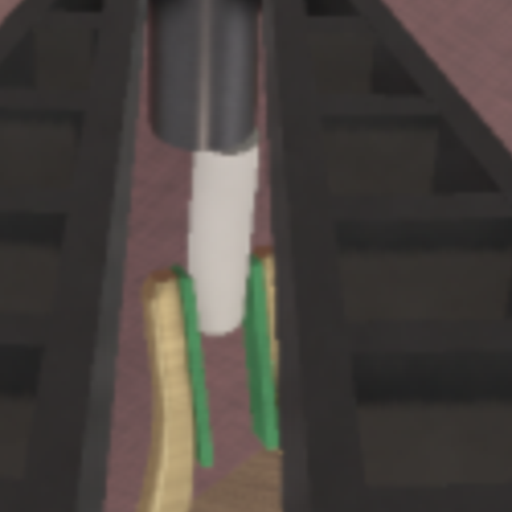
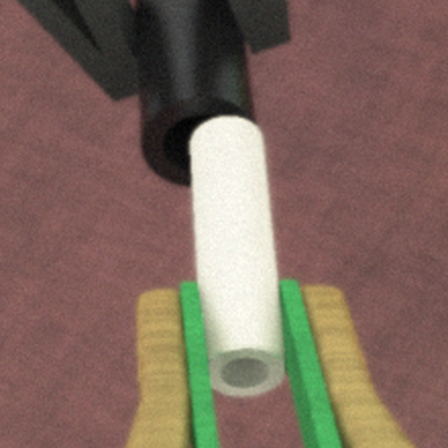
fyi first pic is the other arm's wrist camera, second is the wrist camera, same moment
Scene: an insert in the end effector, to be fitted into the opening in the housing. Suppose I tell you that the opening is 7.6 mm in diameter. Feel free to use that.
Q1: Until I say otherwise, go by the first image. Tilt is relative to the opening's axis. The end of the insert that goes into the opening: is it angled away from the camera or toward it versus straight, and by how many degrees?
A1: Toward the camera, 2°
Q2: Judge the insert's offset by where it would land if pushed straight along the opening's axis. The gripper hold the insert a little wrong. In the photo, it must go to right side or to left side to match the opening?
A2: Left side
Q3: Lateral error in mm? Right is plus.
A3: 3 mm
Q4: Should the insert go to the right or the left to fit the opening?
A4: It should go to the left.
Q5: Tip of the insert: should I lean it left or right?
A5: Left.
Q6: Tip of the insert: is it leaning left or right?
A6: Right.
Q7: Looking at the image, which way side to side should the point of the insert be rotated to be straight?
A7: Left
